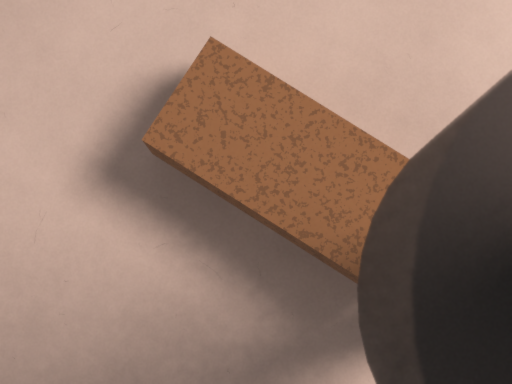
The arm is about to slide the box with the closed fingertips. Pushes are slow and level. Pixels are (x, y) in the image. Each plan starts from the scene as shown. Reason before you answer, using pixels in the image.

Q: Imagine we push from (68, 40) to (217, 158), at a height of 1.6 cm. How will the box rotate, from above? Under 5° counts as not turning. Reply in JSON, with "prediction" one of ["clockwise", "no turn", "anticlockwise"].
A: Center of mass: (292, 167)
Looking along the push, its line passes 1.4 cm right of the center of mass.
Pushing on the right turns it counterclockwise.
Answer: {"prediction": "anticlockwise"}

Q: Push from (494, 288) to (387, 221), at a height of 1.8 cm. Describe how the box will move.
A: Center of mass: (292, 167)
Looking along the push, its line passes 0.1 cm right of the center of mass.
That leaves almost no lever to turn it.
Answer: It slides along with almost no turn.

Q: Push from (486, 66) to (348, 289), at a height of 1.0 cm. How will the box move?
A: Center of mass: (292, 167)
Looking along the push, its line passes 3.9 cm left of the center of mass.
Pushing on the left turns it clockwise.
Answer: It slides, and turns clockwise by about 50° (seen from above).

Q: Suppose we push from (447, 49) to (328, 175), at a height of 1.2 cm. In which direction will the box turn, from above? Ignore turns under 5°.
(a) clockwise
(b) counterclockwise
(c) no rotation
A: Center of mass: (292, 167)
Looking along the push, its line passes 1.1 cm left of the center of mass.
Pushing on the left turns it clockwise.
Answer: a

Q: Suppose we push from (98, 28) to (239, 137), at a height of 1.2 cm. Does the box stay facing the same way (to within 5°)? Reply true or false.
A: Center of mass: (292, 167)
Looking along the push, its line passes 0.3 cm right of the center of mass.
That leaves almost no lever to turn it.
Answer: true
